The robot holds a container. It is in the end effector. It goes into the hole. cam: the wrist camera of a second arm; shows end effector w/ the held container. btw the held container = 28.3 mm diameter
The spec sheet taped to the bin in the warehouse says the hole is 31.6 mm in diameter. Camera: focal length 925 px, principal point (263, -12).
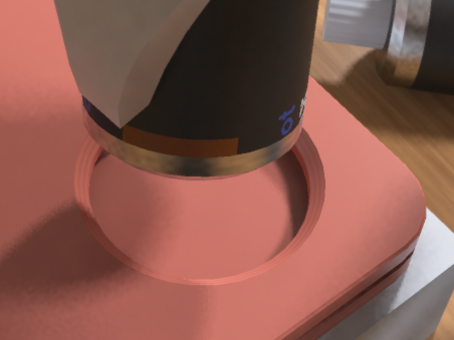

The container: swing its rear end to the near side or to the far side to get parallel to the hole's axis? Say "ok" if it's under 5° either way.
near side

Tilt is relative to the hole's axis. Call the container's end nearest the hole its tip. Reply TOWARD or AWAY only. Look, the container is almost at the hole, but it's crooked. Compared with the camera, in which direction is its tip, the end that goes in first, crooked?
TOWARD

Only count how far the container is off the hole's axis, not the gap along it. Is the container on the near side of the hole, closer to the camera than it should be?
Yes

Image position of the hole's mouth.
(201, 173)

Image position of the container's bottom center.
(192, 124)

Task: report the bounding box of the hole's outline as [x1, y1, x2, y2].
[88, 90, 311, 271]

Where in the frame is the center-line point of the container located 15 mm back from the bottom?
(200, 21)

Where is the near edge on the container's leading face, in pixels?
(186, 180)

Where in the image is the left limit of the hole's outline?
(89, 164)

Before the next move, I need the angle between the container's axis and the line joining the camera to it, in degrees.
58°

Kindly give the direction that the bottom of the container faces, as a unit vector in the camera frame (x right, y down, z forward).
[-0.10, 0.91, 0.40]

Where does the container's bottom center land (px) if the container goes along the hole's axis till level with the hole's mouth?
(187, 186)

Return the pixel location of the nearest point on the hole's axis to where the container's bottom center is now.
(207, 112)
